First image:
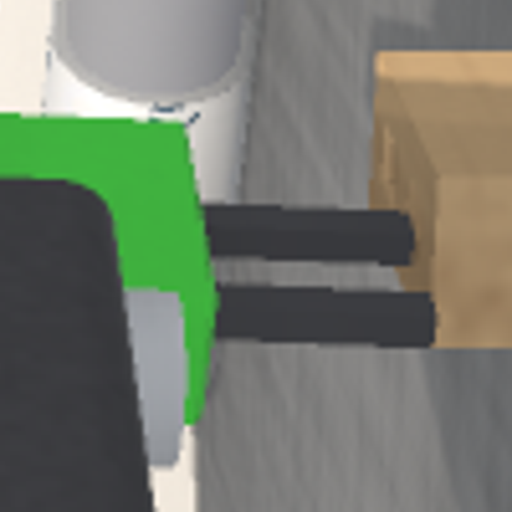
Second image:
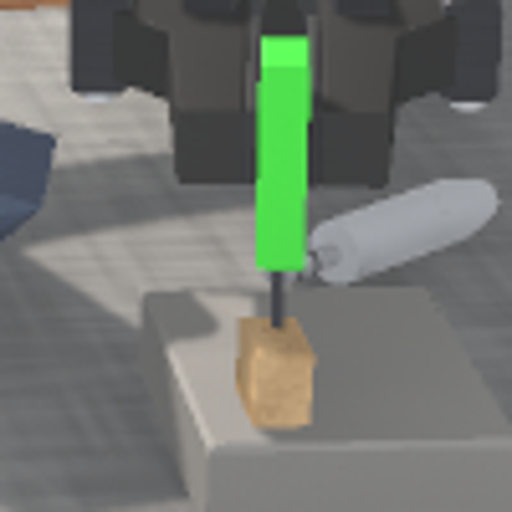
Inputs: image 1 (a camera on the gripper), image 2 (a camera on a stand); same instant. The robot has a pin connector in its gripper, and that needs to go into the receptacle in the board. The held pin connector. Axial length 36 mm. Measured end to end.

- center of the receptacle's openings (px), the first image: [401, 193]
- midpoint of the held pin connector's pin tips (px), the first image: [420, 279]
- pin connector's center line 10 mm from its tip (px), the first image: [167, 268]
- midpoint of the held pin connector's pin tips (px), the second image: [277, 317]
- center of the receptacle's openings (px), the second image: [276, 335]
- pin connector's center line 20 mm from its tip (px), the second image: [281, 174]
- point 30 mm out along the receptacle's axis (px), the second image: [290, 115]
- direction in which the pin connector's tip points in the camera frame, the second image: [0.04, 0.92, 0.39]
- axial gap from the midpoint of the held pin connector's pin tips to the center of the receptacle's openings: 0.2 mm
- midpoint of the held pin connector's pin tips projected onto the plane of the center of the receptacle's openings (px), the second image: [277, 319]
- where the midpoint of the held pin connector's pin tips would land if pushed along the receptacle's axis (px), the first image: [426, 279]
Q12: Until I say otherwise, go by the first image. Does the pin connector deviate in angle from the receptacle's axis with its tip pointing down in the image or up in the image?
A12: down
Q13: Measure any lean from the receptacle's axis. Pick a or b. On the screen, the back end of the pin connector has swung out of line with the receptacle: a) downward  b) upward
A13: b
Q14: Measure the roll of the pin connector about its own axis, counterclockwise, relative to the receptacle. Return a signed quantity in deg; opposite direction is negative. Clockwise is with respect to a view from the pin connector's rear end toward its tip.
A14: -11
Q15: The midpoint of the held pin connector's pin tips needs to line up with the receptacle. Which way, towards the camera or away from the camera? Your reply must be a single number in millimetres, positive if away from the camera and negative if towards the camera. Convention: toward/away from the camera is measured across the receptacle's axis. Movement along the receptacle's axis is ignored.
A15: 4.2
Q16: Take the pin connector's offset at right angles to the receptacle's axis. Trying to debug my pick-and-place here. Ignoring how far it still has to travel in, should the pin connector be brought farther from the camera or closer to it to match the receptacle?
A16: Farther
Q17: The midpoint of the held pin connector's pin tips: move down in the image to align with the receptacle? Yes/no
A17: no
